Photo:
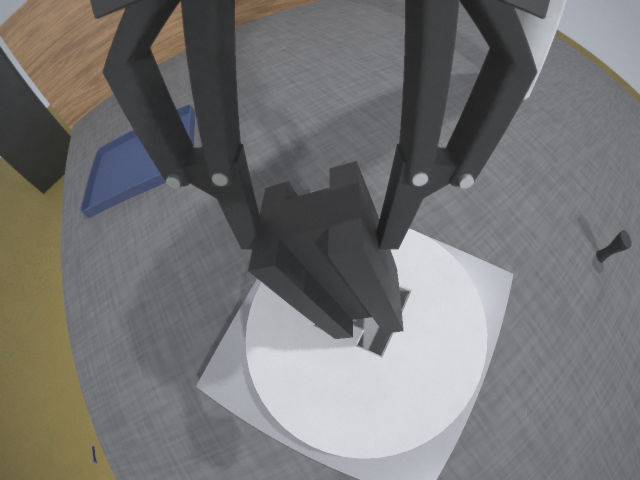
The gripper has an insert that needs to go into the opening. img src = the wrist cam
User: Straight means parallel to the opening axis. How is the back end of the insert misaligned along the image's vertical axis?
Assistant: Tilted up
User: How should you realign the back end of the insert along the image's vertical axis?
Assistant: Tilt it down
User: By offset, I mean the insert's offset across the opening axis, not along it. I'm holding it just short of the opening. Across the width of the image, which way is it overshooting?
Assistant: To the right.
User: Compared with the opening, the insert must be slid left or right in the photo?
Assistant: Left
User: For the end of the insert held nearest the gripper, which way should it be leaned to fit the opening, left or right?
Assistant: right
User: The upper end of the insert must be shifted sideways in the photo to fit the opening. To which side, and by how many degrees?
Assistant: Right, 17°
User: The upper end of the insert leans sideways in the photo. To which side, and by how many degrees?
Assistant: Left, 17°
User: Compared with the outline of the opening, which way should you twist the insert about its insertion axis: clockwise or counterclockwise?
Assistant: Twist it clockwise.
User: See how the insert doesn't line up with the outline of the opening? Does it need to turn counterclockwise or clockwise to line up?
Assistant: clockwise
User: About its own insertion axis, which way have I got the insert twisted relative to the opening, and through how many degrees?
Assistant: Counterclockwise, through 28 degrees.
